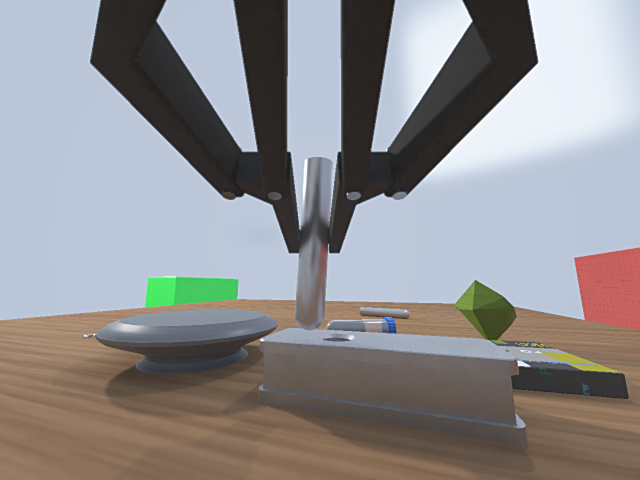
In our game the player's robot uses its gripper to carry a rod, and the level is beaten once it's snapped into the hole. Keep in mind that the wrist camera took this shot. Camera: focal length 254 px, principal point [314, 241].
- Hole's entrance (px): [336, 337]
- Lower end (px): [308, 329]
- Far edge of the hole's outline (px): [335, 334]
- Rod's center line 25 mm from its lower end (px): [311, 281]
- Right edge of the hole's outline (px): [352, 337]
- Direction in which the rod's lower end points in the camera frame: [-0.06, 0.99, -0.09]
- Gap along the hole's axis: 5.0 mm
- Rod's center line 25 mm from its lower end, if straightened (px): [309, 280]
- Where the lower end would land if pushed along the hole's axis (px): [308, 339]
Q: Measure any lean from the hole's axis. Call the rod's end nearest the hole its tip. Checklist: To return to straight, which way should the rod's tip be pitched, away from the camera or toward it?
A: The tip should be pitched 4° toward the camera.
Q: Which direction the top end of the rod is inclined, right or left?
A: It is inclined to the right.
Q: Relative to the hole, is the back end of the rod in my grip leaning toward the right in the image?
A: Yes
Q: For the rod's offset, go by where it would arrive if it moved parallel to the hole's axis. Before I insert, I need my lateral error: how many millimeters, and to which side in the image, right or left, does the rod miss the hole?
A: 14.7 mm, left
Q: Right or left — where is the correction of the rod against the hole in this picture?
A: Right
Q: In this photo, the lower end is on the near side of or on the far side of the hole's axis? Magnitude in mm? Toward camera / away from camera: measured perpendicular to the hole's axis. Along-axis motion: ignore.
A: Hard to tell from this view: somewhere between 11.0 mm to the near side and 1.0 mm to the far side. I'd look again from closer, or from another side.
